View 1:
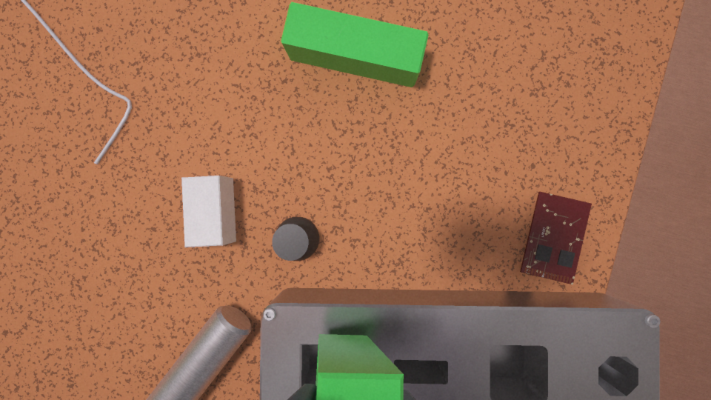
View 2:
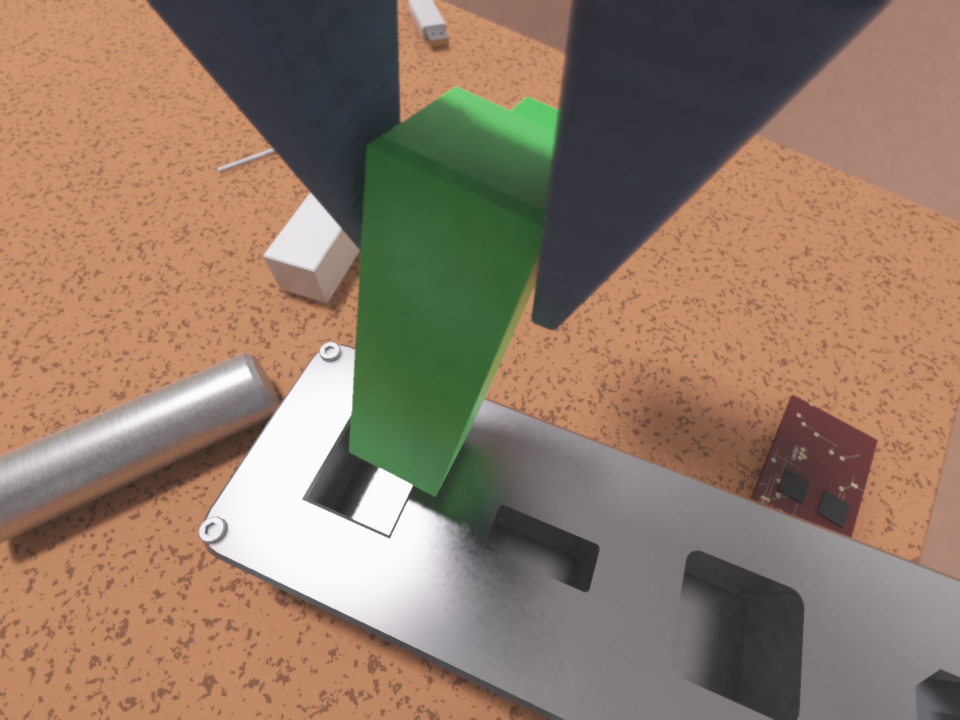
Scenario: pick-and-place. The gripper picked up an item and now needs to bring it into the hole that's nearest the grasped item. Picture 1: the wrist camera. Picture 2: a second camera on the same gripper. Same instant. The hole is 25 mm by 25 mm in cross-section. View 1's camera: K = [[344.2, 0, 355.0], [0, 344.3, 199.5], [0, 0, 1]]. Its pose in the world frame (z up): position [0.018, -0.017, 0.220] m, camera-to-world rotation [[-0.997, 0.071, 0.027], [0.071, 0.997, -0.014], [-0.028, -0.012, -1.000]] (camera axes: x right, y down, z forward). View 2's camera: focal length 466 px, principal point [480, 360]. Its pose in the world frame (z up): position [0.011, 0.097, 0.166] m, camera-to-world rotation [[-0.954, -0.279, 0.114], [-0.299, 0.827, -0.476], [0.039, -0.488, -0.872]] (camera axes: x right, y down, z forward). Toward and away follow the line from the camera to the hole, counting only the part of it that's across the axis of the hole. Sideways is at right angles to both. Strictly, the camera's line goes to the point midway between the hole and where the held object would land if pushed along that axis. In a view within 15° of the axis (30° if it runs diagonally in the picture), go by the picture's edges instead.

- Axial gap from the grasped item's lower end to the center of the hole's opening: 12 mm
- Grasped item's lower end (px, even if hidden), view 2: [414, 439]
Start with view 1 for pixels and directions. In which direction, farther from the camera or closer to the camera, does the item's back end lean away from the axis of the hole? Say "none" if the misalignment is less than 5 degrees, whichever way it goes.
Closer
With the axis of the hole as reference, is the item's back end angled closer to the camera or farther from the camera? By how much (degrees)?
Closer, 15 degrees
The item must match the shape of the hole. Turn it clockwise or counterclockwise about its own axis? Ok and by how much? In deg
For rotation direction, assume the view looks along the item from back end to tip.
Counterclockwise, 2 degrees
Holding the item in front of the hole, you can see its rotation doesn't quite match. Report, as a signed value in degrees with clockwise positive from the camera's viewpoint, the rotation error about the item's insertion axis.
+2 degrees
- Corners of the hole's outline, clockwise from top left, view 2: [352, 418], [428, 449], [388, 534], [306, 497]
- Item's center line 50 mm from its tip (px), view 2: [449, 308]
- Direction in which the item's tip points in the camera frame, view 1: [-0.10, 0.24, 0.97]
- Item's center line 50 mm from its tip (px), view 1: [350, 389]
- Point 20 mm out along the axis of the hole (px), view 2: [355, 450]
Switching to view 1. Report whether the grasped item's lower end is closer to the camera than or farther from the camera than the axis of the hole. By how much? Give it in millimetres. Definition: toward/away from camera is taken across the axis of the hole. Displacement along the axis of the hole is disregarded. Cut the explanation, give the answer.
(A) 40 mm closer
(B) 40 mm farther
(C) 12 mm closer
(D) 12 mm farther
C
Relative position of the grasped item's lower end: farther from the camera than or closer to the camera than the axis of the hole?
Closer
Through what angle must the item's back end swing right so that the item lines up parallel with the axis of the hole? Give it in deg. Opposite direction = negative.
-5
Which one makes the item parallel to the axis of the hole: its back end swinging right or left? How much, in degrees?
Left, 5 degrees
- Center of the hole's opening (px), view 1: [324, 369]
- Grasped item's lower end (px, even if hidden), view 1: [341, 360]
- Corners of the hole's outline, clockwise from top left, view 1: [301, 345], [347, 346], [347, 393], [301, 392]
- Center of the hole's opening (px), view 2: [369, 473]
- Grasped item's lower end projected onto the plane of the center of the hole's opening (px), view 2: [417, 452]
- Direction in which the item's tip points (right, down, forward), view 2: [-0.24, 0.61, 0.75]
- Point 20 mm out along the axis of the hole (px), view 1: [319, 390]
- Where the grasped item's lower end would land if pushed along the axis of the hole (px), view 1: [343, 350]
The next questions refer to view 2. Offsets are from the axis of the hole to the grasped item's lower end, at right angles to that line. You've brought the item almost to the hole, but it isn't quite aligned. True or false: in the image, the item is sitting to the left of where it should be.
False
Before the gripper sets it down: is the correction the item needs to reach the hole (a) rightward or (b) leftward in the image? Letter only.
b
